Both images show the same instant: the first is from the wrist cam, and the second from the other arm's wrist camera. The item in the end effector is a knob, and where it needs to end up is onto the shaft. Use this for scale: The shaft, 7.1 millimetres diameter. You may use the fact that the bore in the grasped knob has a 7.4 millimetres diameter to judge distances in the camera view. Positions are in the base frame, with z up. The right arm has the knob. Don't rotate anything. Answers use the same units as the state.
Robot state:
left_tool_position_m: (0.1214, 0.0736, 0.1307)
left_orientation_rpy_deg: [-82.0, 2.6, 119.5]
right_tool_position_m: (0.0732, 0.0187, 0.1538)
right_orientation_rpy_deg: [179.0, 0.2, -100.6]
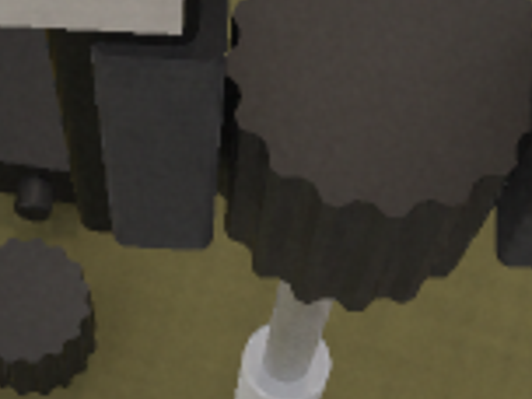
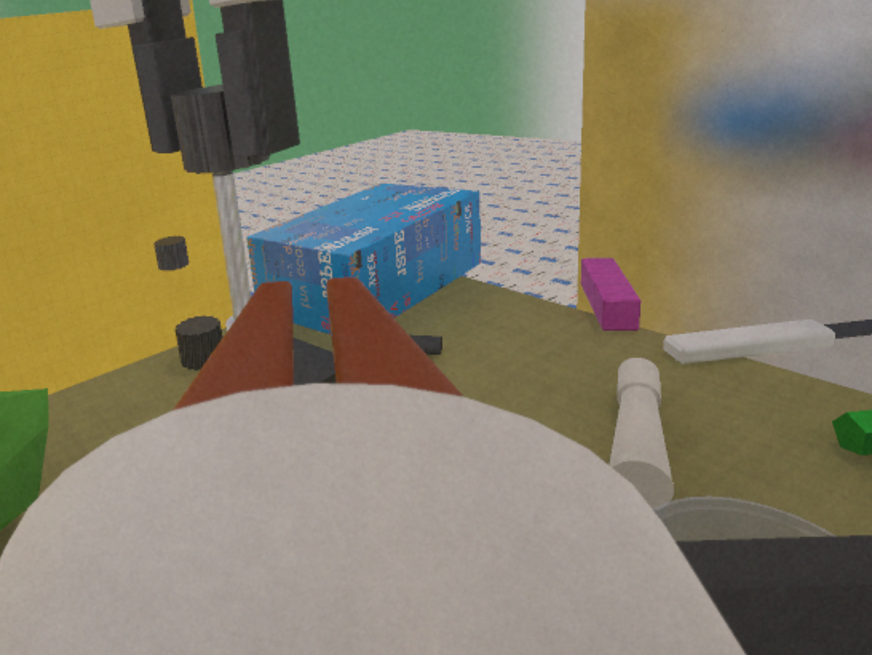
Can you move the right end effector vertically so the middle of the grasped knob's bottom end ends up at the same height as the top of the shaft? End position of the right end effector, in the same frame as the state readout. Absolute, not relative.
(0.0732, 0.0187, 0.1511)
